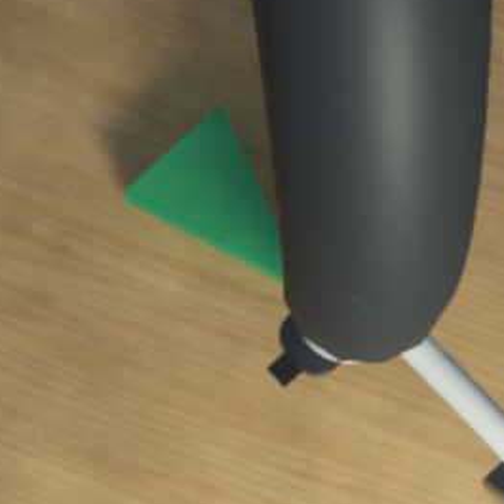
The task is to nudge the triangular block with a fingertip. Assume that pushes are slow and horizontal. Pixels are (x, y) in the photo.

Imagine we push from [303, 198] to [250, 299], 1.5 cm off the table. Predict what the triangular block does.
It slides, and turns clockwise by about 35° (seen from above).

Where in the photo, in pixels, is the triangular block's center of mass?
[216, 199]

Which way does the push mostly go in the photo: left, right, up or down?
down
